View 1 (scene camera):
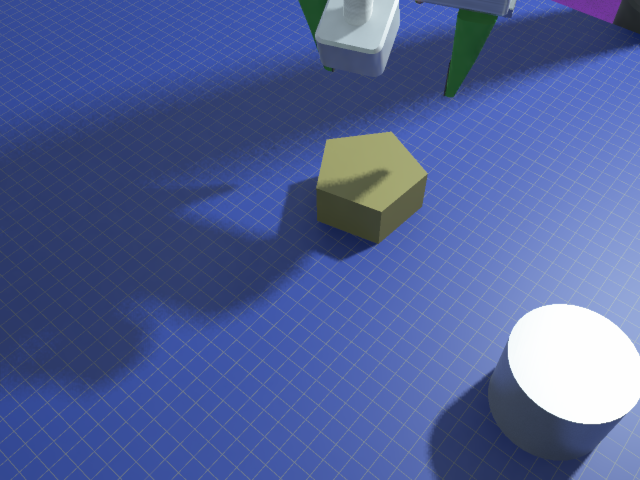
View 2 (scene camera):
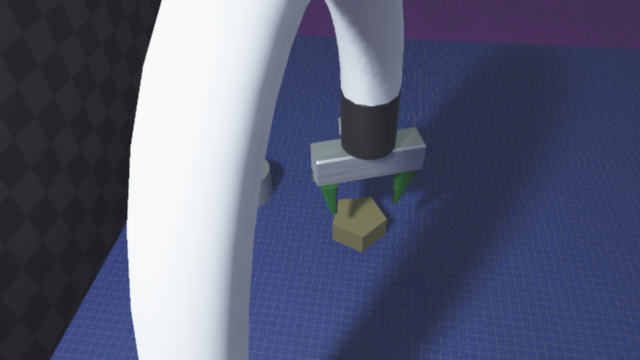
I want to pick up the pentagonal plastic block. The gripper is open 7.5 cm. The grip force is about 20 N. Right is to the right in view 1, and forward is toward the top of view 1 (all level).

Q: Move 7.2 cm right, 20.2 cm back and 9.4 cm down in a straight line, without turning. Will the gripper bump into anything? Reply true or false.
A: true
